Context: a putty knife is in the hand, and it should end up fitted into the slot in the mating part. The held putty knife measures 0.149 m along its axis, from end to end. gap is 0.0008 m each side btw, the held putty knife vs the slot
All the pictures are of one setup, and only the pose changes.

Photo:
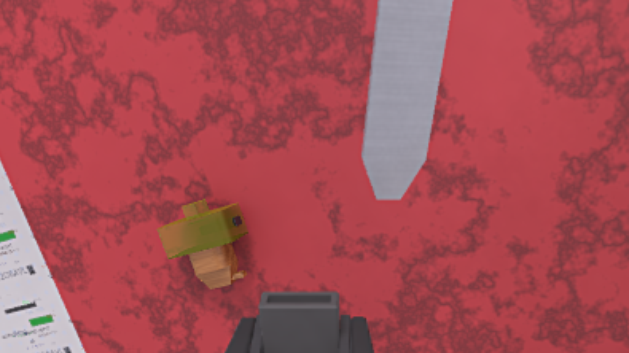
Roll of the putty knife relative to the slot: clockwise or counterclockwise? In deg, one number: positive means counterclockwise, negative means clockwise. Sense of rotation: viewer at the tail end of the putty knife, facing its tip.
12
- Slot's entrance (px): [299, 298]
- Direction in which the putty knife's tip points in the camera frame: [-0.09, 0.82, 0.57]

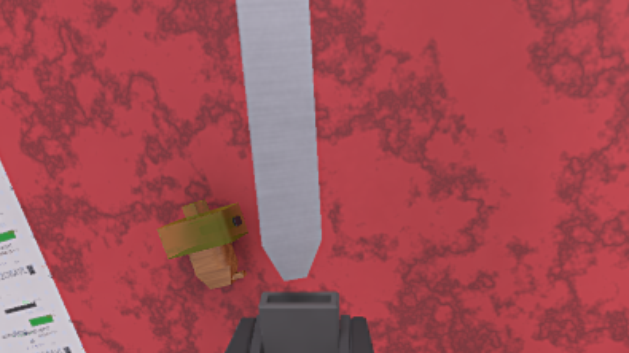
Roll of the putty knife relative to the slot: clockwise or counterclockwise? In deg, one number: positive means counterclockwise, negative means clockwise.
19
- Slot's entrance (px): [299, 298]
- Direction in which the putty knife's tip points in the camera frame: [0.03, 0.87, 0.49]

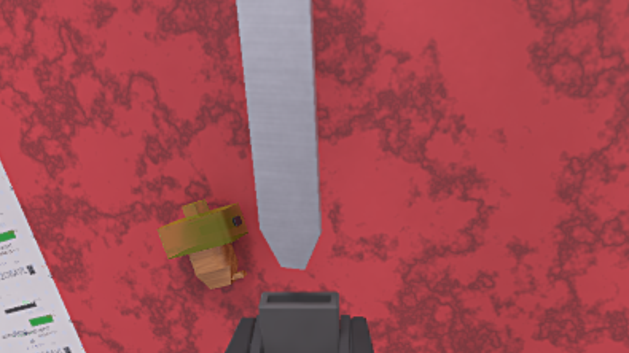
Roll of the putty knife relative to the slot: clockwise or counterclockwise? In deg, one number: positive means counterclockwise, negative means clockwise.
-13
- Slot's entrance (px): [299, 298]
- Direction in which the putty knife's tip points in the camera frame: [0.02, 0.84, 0.54]

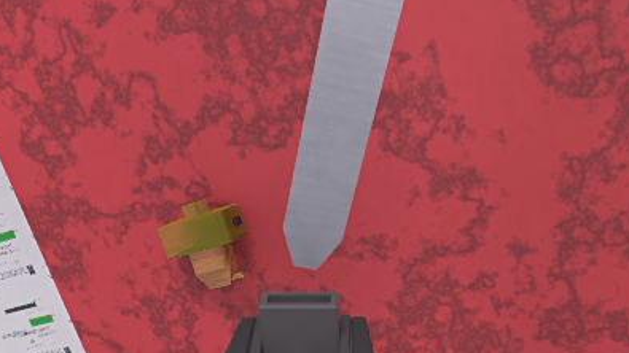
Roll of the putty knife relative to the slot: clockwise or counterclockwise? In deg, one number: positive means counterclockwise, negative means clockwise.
2
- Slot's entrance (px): [299, 298]
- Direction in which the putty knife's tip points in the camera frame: [-0.23, 0.81, 0.55]

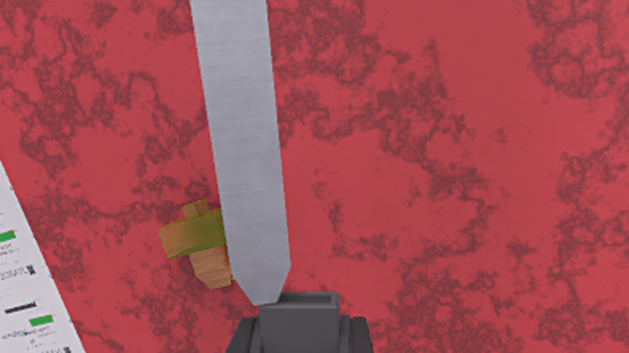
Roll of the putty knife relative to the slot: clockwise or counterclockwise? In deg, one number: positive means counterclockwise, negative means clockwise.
14
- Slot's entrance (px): [299, 298]
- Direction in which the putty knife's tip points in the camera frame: [0.04, 0.85, 0.53]

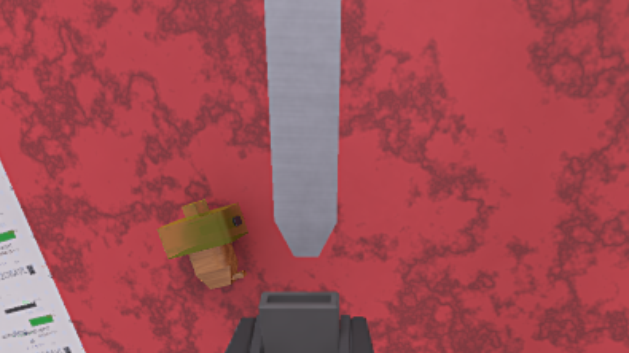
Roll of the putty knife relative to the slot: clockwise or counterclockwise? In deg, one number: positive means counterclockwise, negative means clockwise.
0
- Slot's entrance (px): [299, 298]
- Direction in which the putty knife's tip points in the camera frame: [-0.03, 0.81, 0.59]

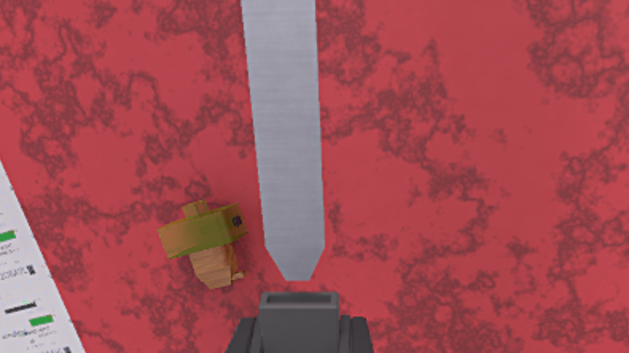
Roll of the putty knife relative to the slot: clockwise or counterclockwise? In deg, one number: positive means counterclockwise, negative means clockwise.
0
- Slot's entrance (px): [299, 298]
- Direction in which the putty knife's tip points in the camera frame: [0.02, 0.84, 0.54]

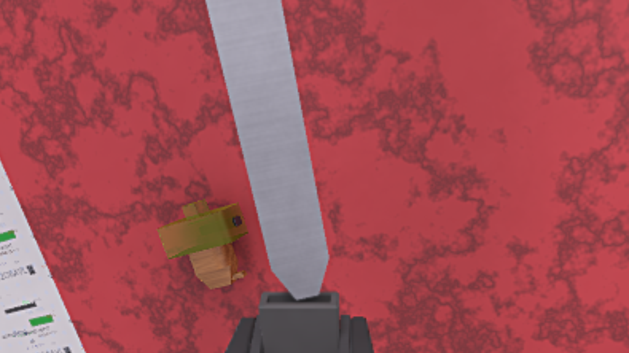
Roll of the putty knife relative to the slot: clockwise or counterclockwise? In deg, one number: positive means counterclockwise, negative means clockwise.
11
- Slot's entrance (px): [299, 298]
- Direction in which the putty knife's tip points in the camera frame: [0.15, 0.85, 0.51]
